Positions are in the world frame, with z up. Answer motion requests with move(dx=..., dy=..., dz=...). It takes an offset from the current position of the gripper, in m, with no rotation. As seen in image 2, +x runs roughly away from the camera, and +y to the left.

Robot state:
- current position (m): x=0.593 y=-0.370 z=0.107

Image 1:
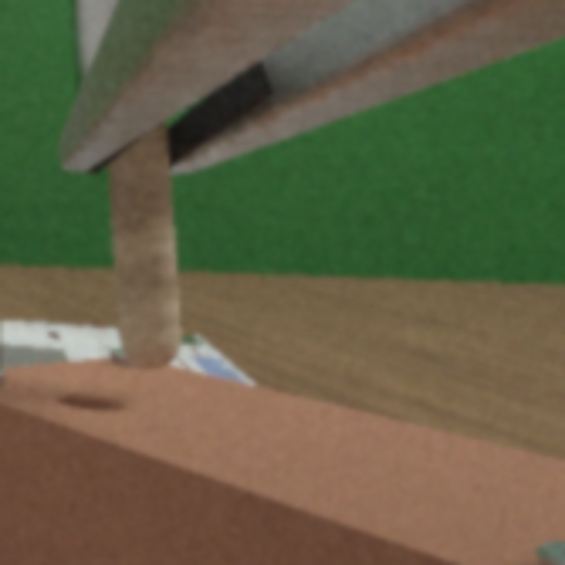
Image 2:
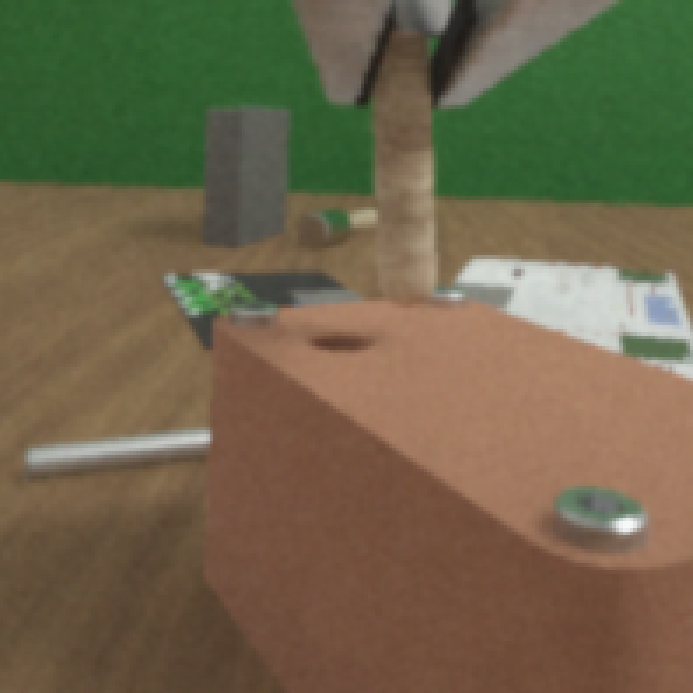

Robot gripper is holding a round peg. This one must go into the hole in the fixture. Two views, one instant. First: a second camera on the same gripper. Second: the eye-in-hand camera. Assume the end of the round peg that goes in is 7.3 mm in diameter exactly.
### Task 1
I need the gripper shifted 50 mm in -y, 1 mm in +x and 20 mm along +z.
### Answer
move(dx=0.001, dy=-0.050, dz=0.020)
